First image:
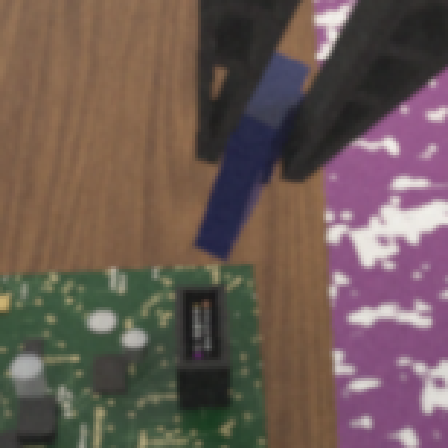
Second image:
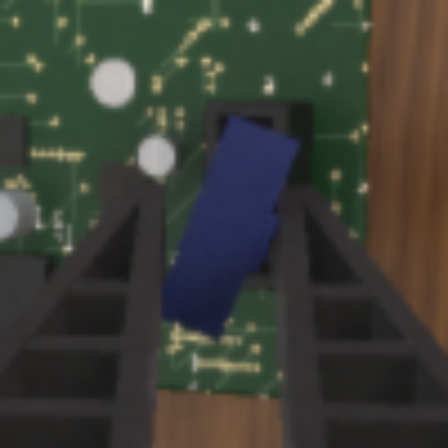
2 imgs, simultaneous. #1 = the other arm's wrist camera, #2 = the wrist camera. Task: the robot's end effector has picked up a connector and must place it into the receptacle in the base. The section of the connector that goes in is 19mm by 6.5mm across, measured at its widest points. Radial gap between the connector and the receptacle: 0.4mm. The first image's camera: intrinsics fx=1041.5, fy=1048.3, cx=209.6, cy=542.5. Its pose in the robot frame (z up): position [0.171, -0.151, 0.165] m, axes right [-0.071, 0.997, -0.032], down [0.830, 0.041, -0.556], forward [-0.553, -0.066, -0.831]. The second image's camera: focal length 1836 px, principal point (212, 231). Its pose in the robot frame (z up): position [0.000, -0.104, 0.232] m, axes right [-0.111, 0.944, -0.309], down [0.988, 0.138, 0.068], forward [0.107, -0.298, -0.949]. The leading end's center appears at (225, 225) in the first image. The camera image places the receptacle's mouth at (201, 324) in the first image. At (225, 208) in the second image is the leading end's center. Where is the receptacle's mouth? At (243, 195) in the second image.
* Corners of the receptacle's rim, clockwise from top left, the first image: (182, 290), (218, 288), (221, 359), (184, 361)
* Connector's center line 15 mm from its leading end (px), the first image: (250, 156)
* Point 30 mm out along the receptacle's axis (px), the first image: (195, 199)
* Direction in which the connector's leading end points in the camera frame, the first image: [-0.27, 0.54, 0.80]
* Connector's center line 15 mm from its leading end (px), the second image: (225, 218)
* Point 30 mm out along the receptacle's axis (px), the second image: (162, 209)
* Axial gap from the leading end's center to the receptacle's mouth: 24.1 mm
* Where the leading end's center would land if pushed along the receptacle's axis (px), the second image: (284, 197)
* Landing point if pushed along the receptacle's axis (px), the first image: (227, 323)
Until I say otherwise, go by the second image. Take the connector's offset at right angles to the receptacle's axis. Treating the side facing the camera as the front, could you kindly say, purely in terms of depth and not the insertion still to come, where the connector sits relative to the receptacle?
In front of it
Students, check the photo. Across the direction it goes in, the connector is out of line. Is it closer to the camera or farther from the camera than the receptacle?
Closer
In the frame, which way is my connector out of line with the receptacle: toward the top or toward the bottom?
bottom
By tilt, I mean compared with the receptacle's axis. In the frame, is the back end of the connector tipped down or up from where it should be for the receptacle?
down
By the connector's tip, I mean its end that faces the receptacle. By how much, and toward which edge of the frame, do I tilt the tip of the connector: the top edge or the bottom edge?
4° toward the bottom edge
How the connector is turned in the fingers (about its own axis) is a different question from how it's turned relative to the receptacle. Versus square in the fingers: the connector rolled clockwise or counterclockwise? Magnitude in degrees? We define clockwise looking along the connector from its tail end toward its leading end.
21 degrees clockwise
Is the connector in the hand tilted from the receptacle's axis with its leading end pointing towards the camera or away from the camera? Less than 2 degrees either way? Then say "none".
Away
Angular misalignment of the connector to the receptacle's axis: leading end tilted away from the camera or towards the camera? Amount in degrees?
17 degrees away
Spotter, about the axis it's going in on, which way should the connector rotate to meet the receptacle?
Counterclockwise
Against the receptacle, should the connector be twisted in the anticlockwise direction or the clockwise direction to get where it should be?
anticlockwise
